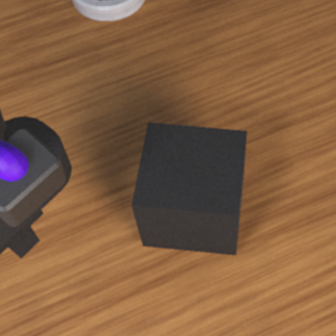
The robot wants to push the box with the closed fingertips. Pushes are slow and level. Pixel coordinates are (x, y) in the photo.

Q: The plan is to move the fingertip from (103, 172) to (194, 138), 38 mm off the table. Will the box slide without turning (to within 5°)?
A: No.
